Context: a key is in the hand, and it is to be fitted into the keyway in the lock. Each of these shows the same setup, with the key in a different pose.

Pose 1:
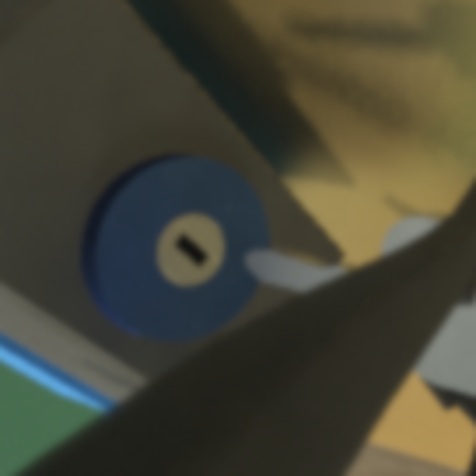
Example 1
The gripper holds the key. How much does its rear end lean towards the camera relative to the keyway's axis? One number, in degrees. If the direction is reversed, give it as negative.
-1
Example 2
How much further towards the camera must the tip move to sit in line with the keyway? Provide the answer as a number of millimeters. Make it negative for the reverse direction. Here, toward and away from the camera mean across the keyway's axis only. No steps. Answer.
4
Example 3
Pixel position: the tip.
[251, 259]
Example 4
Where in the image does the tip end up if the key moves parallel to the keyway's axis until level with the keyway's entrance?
[211, 250]

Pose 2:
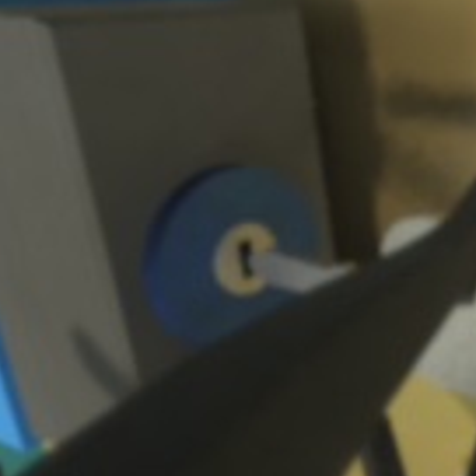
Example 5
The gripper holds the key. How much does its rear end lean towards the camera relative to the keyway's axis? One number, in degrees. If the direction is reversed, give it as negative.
0
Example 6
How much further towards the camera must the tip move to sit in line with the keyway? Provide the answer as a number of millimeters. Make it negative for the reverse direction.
0
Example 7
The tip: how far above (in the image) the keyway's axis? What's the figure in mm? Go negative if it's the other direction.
0
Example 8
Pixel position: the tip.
[254, 260]
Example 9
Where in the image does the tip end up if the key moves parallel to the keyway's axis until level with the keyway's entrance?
[247, 259]

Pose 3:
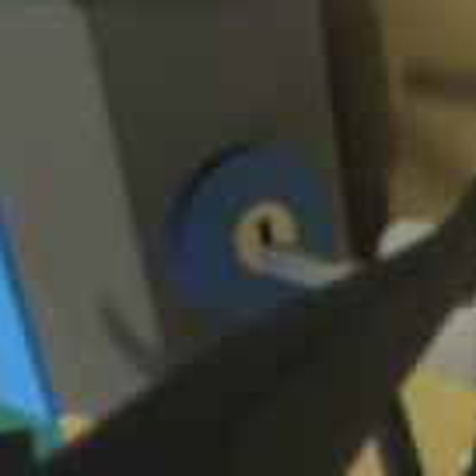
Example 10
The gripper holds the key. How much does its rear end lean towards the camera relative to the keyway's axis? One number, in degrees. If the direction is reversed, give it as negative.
1
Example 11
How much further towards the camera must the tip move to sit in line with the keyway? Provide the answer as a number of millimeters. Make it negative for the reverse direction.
-3
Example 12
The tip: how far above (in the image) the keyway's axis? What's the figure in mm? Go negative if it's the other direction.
-3
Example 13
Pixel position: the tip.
[262, 254]
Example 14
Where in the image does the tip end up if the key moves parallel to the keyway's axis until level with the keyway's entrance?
[248, 251]
